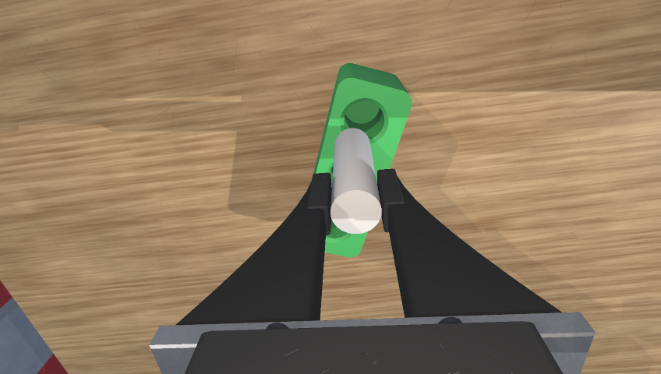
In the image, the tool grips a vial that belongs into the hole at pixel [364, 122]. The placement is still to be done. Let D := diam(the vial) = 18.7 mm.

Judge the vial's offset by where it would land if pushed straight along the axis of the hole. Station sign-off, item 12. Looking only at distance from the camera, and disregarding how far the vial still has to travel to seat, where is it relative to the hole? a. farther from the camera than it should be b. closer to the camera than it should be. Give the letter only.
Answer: a
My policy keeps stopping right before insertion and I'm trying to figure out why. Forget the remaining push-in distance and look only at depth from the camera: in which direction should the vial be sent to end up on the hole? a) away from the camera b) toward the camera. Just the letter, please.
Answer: b
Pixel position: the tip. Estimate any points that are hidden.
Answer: [352, 144]
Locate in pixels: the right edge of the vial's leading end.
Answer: [367, 142]
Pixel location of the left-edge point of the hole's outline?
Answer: [344, 124]
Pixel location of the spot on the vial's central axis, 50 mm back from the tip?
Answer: [354, 186]
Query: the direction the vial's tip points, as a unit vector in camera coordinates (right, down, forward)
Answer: [0.03, -0.46, 0.89]
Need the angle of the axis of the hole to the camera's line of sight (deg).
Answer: 18°
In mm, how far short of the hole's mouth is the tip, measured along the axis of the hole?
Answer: 2.5 mm
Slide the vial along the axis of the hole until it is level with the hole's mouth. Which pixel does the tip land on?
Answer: [352, 142]
